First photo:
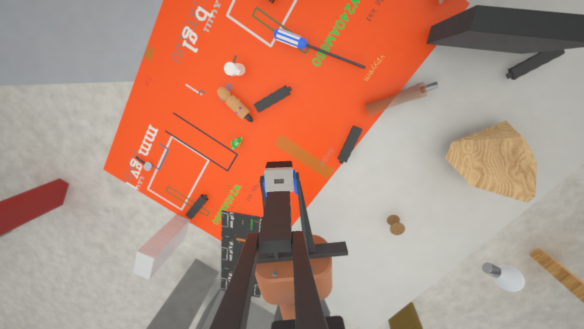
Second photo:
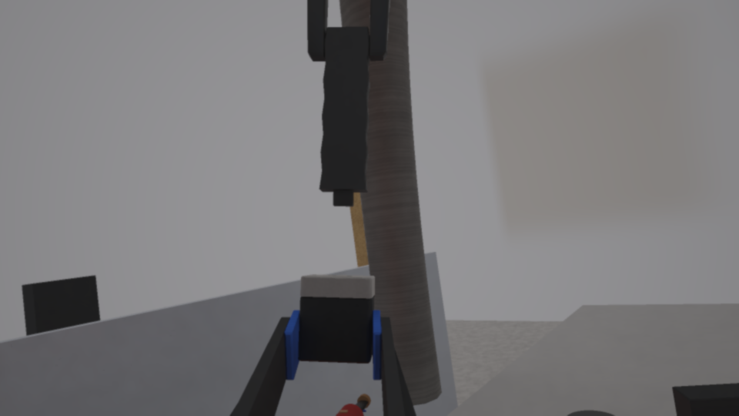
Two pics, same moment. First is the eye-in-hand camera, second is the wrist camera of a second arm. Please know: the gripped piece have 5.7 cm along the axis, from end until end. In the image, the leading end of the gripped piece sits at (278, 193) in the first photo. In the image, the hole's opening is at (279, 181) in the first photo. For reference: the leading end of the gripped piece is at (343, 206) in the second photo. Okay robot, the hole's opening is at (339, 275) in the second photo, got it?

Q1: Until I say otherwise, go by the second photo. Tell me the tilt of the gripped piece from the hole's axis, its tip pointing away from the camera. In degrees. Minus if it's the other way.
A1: -0.1
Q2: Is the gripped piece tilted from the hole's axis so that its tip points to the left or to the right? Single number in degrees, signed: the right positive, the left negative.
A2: -0.1
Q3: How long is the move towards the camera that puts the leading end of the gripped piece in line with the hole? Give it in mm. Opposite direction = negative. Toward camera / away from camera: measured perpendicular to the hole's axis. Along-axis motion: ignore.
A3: 0.0
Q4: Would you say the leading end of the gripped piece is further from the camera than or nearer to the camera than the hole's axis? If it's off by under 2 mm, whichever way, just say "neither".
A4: neither
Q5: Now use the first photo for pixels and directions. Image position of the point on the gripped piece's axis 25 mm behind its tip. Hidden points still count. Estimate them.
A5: (277, 211)
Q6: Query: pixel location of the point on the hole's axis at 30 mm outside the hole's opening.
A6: (277, 198)
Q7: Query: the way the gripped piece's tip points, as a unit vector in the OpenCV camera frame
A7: [-0.02, -0.28, 0.96]
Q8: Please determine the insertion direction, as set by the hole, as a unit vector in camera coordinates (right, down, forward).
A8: [-0.02, -0.28, 0.96]
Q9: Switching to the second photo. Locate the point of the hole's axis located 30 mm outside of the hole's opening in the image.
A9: (342, 179)
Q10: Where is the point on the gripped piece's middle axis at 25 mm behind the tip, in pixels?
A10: (345, 127)
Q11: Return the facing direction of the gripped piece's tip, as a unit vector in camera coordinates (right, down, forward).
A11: [-0.02, 0.99, -0.10]
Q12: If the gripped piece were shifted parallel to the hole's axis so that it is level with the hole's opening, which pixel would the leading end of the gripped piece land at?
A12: (341, 275)
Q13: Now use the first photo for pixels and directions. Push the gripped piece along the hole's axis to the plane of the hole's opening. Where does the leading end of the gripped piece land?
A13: (279, 181)
